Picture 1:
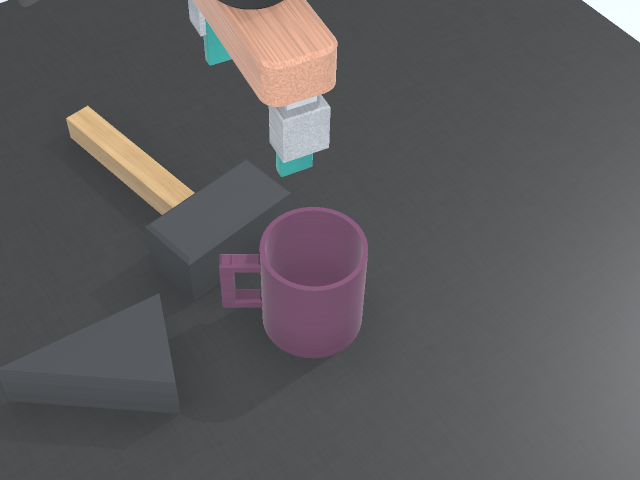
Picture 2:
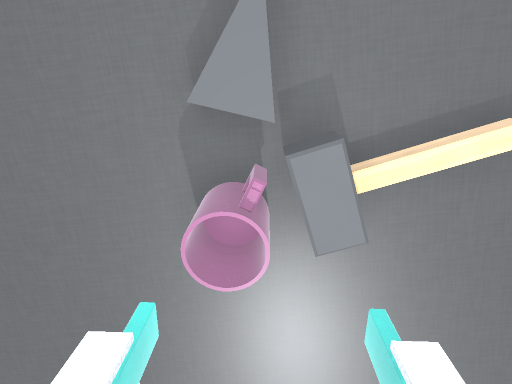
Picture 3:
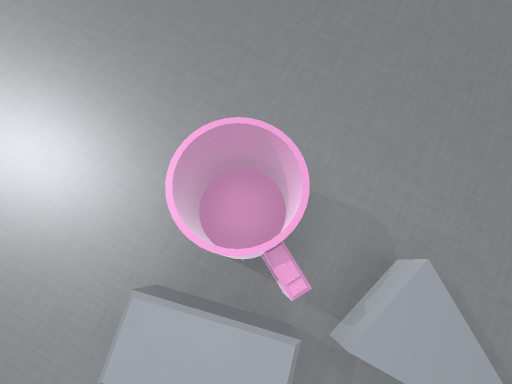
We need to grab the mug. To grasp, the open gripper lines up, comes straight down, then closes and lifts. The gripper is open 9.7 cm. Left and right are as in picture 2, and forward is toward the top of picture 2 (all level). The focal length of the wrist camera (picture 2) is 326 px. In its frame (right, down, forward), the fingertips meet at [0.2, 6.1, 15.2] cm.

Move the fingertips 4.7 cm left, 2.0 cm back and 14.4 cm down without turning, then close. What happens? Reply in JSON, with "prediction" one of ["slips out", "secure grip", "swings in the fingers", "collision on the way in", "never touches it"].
{"prediction": "collision on the way in"}
